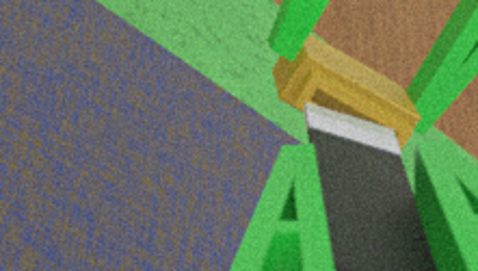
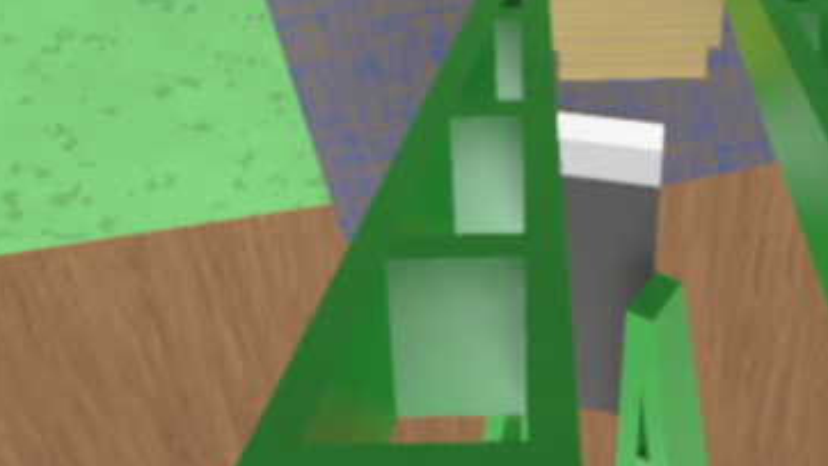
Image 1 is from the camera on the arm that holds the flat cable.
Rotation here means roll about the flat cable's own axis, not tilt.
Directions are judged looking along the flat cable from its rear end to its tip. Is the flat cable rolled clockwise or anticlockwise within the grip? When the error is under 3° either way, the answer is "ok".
Clockwise

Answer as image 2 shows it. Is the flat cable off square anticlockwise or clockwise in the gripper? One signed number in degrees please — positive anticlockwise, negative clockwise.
+20.3
